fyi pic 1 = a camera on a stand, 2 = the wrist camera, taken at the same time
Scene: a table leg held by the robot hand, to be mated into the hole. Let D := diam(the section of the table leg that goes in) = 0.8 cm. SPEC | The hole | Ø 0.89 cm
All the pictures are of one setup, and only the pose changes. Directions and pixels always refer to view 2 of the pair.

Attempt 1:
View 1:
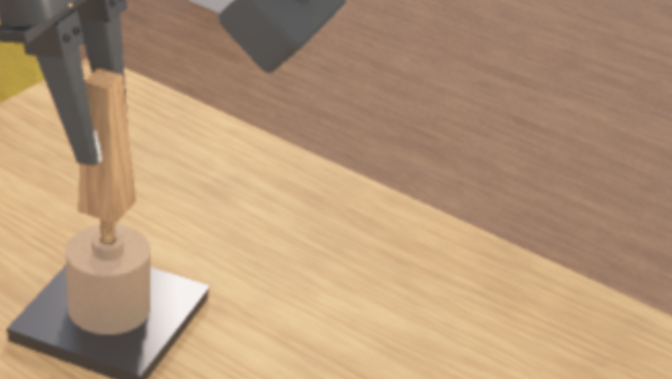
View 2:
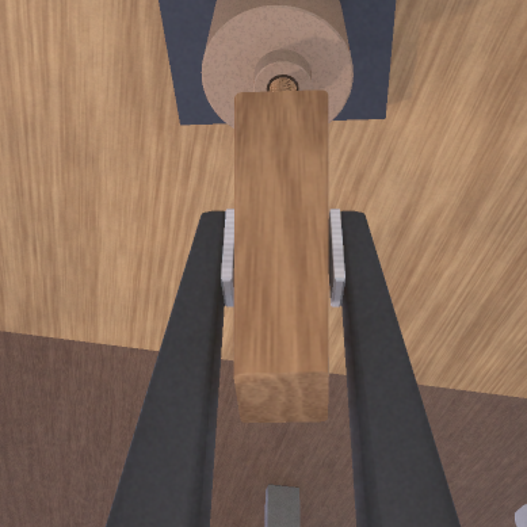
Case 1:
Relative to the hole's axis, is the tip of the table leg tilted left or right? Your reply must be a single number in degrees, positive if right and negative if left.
0

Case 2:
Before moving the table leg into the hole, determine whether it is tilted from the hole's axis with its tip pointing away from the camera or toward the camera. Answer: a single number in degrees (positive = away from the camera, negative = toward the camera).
0

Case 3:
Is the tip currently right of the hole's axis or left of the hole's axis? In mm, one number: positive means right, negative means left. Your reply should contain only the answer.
0

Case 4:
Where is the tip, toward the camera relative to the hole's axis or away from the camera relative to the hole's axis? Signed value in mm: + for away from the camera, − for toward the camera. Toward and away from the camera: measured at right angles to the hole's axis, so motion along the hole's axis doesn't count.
0
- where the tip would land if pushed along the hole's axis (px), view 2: (282, 89)
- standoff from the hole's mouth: 0 mm

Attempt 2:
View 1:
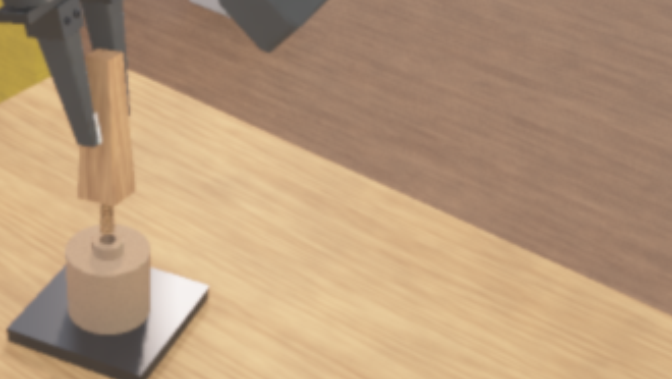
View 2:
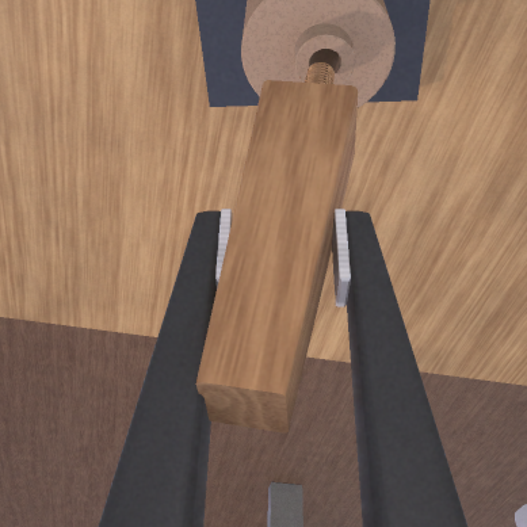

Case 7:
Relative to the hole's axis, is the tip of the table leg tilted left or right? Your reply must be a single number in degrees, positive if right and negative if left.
11

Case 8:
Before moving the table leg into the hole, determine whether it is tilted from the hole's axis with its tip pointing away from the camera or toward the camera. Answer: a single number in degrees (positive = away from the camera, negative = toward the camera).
-4

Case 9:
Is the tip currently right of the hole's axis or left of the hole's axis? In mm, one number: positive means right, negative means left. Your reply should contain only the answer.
-1

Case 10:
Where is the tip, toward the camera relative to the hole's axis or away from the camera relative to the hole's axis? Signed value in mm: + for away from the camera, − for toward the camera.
1
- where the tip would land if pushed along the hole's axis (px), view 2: (320, 67)
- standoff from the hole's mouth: 4 mm

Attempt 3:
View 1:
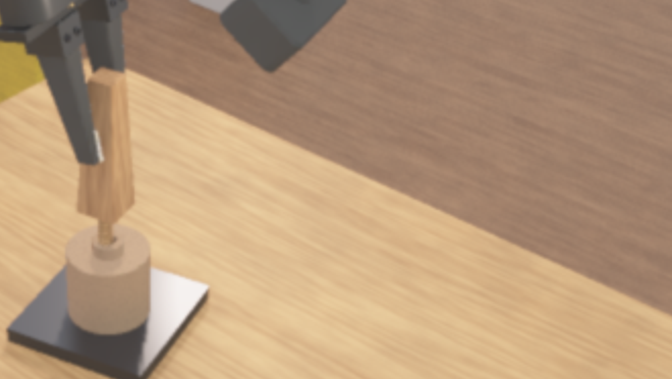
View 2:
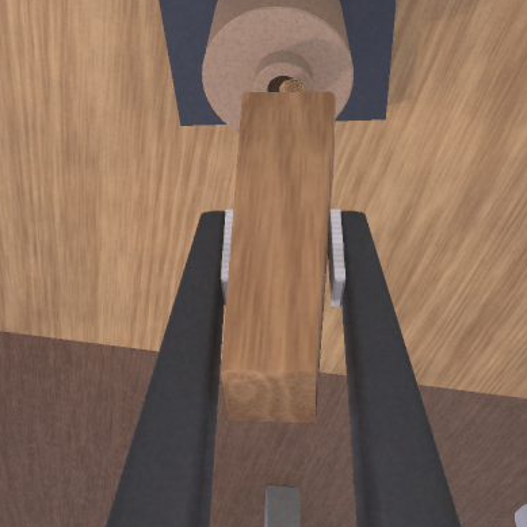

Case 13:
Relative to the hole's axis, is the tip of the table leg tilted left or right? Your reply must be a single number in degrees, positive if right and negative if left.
3

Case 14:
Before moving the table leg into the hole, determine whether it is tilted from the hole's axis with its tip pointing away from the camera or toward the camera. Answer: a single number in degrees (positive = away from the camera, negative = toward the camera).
0

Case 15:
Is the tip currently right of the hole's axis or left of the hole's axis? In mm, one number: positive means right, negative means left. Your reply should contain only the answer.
3
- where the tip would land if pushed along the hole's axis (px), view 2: (292, 90)
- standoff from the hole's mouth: 0 mm
